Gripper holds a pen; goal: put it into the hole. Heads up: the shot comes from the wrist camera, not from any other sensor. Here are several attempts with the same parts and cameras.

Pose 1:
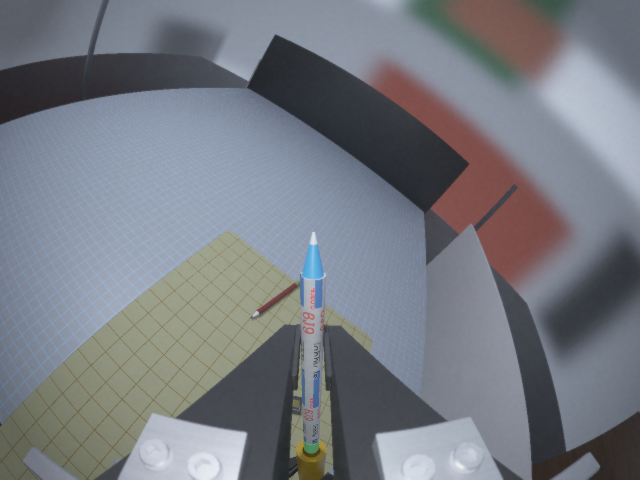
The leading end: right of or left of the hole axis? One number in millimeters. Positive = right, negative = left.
0.0
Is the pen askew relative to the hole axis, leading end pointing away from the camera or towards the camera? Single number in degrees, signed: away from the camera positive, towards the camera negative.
0.0

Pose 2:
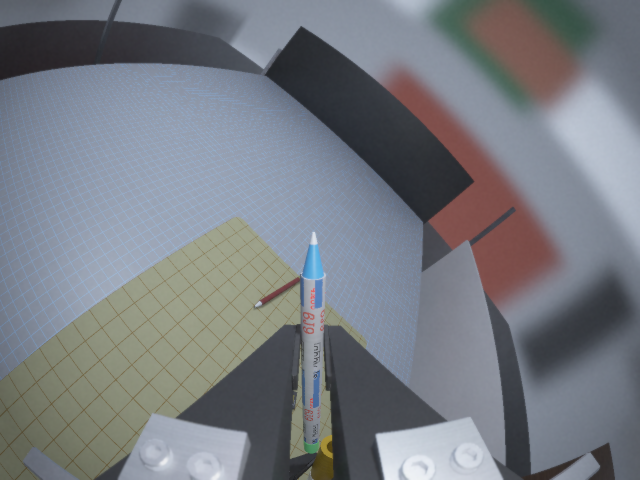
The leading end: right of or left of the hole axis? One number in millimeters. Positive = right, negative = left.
-12.1

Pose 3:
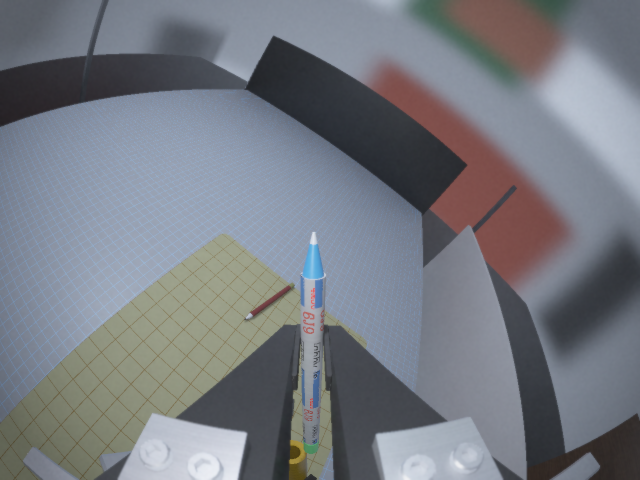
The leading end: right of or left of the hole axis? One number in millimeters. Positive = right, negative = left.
10.5
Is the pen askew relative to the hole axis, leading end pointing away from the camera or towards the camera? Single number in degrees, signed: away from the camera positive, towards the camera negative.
-0.2

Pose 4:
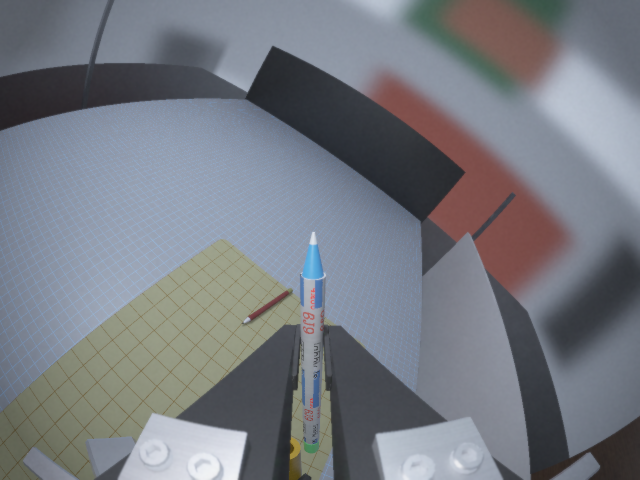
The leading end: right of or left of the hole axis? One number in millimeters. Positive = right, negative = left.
14.1
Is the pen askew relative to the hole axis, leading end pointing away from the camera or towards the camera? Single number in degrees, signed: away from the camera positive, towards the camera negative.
2.5

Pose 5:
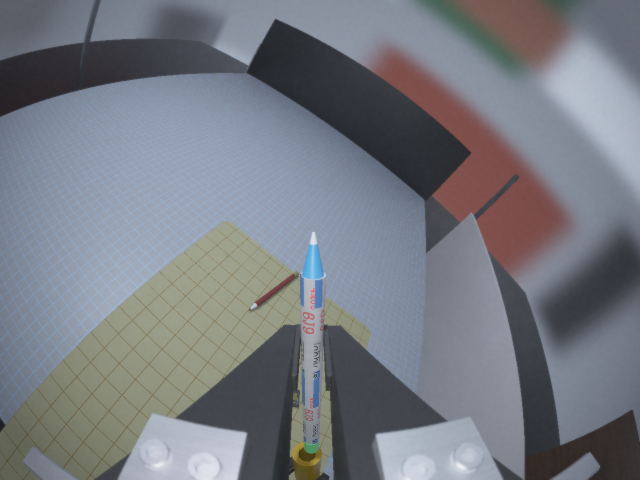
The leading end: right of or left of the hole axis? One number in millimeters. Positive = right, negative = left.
2.3
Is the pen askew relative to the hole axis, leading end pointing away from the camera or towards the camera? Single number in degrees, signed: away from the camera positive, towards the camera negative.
-3.5

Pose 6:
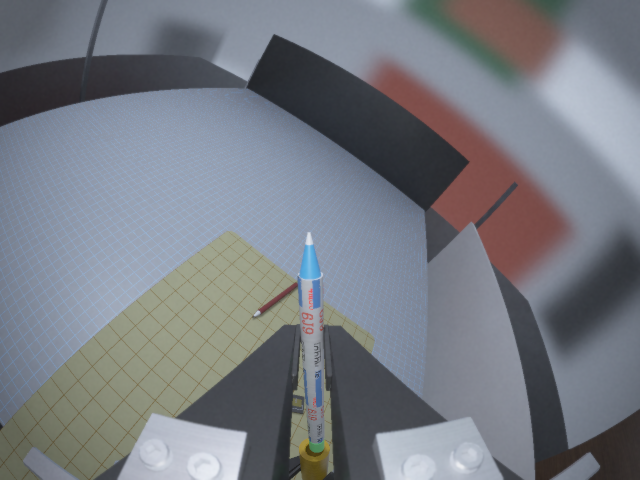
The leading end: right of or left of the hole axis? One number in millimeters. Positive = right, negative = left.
1.4
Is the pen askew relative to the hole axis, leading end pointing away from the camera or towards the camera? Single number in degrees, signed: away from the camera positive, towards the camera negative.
0.3

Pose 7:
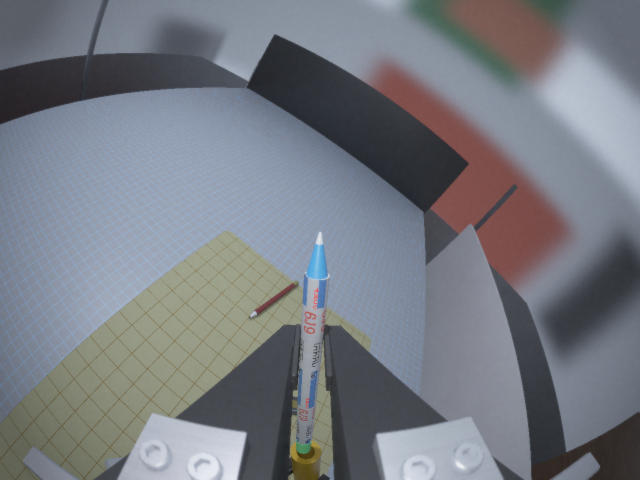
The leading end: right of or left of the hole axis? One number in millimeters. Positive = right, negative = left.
-1.4
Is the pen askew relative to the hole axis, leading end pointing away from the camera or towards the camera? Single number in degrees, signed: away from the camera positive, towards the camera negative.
-0.1

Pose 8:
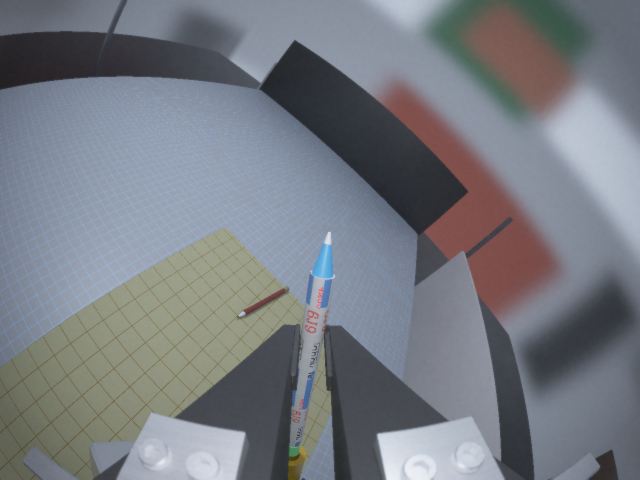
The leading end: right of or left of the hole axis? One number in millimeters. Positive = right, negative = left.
0.3
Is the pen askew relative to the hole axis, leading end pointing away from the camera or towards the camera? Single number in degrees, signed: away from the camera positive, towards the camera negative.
0.1
